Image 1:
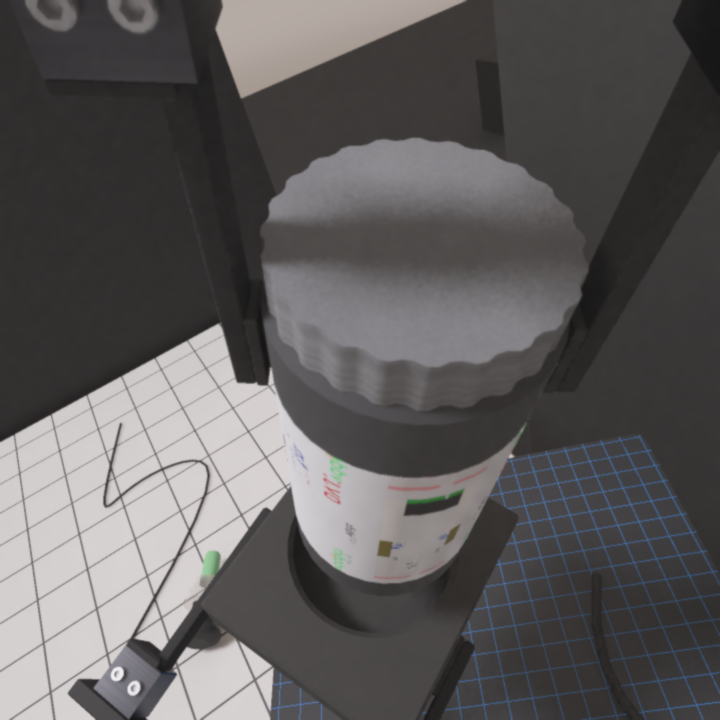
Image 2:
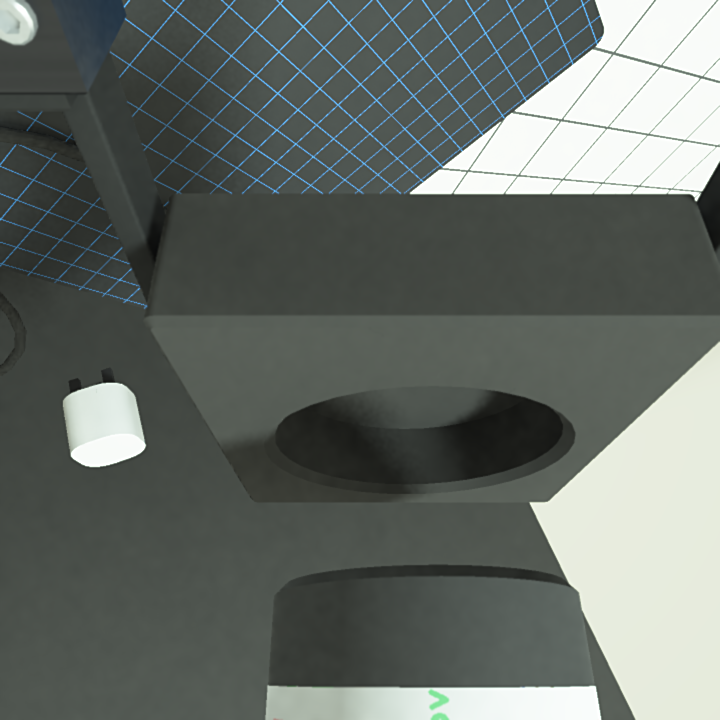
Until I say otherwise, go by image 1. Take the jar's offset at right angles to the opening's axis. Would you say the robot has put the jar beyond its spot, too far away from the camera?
Yes

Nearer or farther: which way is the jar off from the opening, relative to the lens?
Farther

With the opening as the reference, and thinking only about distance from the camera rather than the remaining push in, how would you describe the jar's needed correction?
Closer to the camera

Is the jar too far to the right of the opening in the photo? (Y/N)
Y

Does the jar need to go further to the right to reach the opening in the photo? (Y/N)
N
